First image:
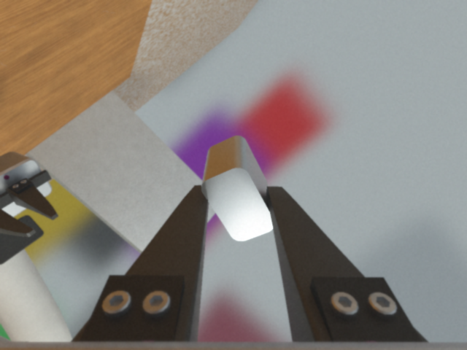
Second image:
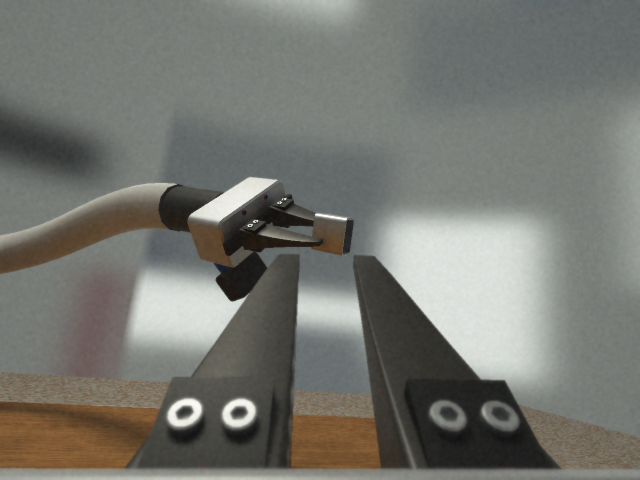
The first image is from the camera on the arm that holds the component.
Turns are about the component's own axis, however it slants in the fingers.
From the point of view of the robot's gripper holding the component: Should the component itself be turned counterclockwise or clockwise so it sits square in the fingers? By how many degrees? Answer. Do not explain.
28 degrees clockwise

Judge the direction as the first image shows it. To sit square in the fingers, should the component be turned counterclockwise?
No

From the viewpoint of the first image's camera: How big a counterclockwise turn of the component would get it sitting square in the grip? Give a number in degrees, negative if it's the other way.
-28
